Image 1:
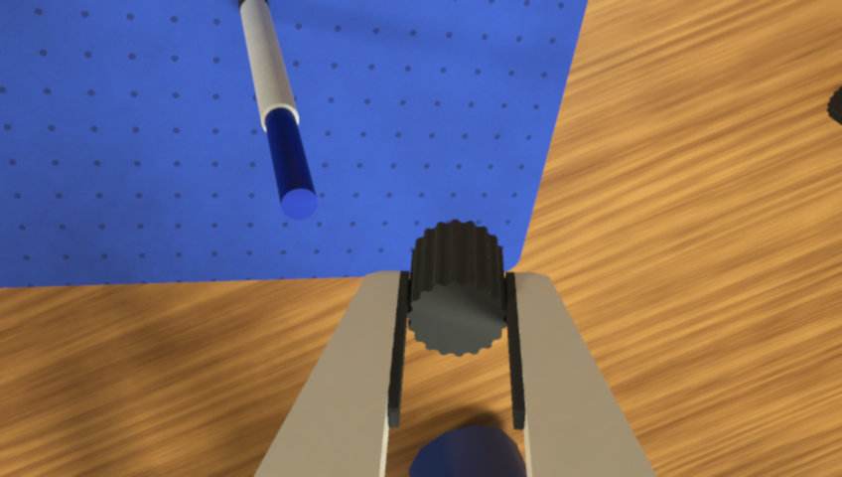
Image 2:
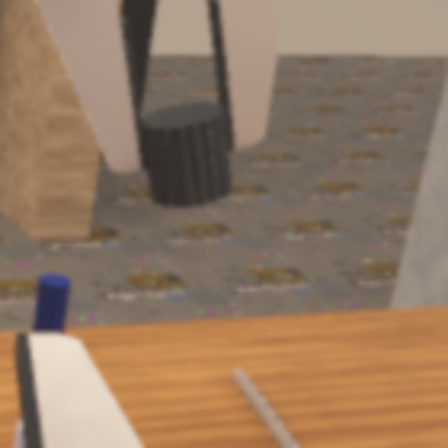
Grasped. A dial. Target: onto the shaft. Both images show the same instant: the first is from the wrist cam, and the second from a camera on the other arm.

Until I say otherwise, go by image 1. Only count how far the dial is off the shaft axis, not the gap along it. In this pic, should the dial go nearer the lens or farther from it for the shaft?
Nearer

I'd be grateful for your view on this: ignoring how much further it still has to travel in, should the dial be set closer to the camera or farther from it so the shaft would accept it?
closer

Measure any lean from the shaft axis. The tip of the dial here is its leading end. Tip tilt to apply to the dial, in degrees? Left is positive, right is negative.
+16°

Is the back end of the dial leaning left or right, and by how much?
Left, 16°
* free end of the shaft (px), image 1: (299, 204)
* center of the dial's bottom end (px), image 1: (457, 256)
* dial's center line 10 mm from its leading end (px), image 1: (457, 288)
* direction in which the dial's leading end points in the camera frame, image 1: [0.04, -0.60, 0.80]
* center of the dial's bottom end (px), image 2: (191, 193)
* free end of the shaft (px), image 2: (54, 279)
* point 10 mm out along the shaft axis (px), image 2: (59, 241)
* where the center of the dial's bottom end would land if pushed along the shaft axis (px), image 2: (175, 290)
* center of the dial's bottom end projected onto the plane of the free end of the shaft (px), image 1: (427, 192)
